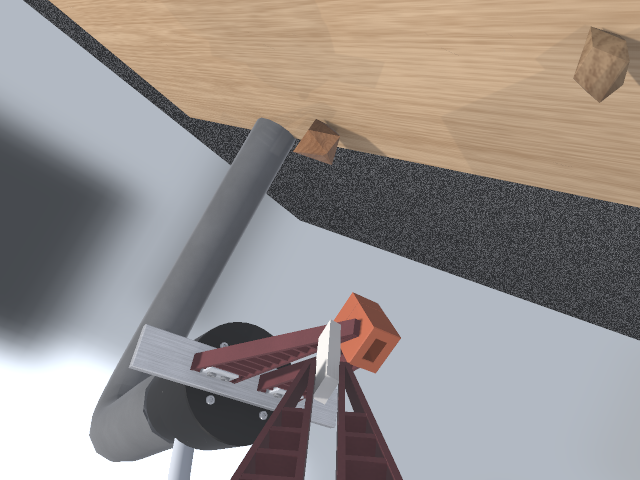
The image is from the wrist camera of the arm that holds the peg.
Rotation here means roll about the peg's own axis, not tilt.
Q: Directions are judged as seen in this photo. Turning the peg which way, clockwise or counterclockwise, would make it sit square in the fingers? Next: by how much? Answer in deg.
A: counterclockwise, 26 degrees
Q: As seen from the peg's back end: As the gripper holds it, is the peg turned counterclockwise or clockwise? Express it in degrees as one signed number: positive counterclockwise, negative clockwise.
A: -26
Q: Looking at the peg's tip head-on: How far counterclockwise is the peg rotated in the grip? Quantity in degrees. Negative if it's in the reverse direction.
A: 26
